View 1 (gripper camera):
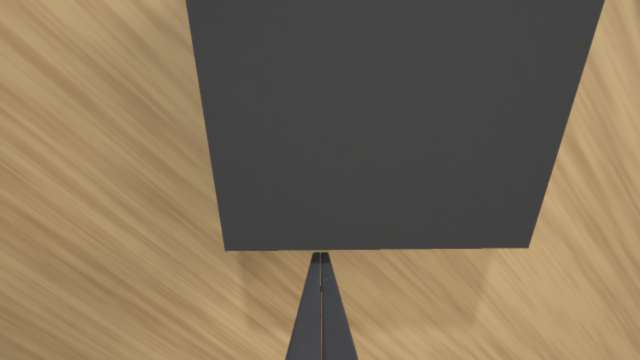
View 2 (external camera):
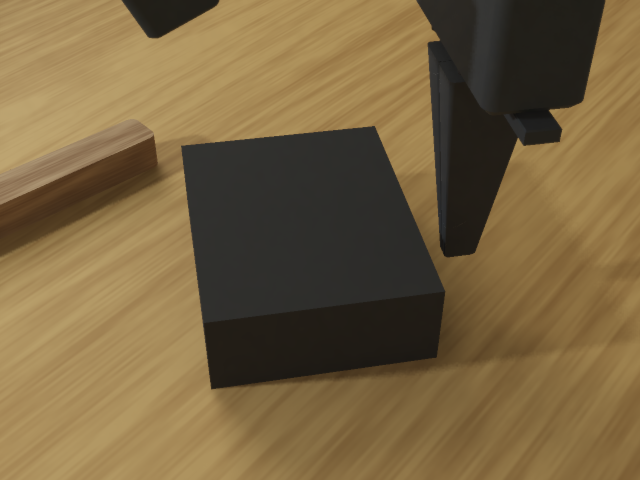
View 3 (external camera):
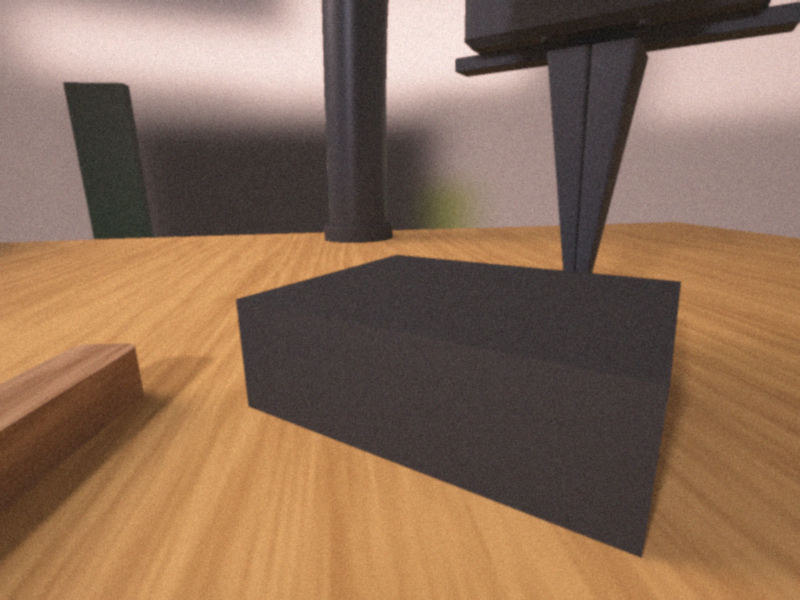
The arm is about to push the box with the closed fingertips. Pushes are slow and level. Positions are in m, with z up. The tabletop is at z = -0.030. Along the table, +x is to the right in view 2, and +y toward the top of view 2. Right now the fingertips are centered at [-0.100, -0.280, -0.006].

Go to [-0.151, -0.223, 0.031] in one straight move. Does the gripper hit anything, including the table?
Yes.
